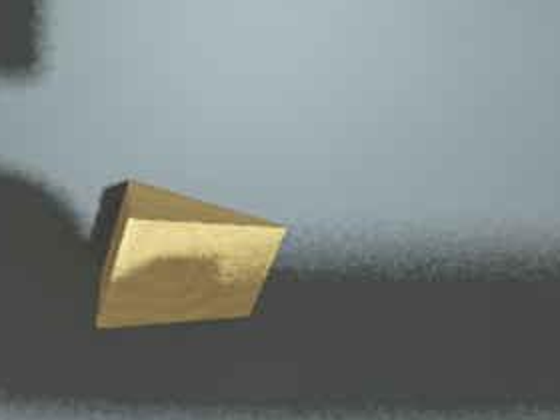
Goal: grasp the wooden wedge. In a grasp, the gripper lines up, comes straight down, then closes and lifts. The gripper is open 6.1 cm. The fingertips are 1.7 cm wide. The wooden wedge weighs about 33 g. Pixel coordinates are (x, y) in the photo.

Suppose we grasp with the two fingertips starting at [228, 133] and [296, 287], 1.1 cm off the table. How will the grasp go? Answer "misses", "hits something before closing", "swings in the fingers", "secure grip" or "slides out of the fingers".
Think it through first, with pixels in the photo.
Way in: clear.
The fingers overlap it by 0.7 cm from their tips.
They meet a corner or a slope.
That's too steep for friction to hold.
Answer: slides out of the fingers
